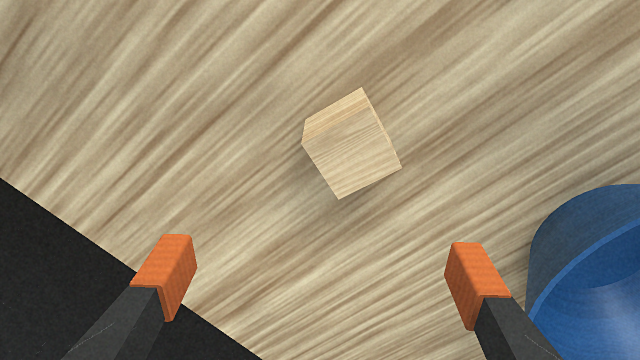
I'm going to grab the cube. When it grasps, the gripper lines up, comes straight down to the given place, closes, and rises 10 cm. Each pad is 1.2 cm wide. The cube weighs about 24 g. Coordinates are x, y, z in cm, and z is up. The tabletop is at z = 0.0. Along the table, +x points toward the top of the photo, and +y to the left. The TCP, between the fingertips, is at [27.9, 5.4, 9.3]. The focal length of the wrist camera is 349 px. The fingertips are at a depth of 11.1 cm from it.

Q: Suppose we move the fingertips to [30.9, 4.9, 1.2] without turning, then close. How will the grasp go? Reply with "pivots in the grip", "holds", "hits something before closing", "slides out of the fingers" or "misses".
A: slides out of the fingers

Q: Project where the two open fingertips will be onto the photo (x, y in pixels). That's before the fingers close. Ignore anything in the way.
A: [252, 92] and [419, 96]

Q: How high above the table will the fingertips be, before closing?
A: 1.2 cm

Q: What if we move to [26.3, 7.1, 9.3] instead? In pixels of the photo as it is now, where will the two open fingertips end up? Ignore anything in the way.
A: [153, 286] and [389, 293]

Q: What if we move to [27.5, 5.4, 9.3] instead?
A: [196, 259] and [445, 267]

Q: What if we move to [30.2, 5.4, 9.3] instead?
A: [181, 188] and [461, 195]

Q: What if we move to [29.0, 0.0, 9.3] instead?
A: [369, 224] and [638, 232]

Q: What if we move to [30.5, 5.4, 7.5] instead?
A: [199, 151] and [444, 157]

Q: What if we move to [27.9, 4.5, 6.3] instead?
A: [244, 202] and [448, 207]

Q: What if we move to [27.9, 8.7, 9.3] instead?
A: [93, 249] and [344, 256]

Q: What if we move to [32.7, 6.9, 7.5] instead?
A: [140, 86] and [407, 93]
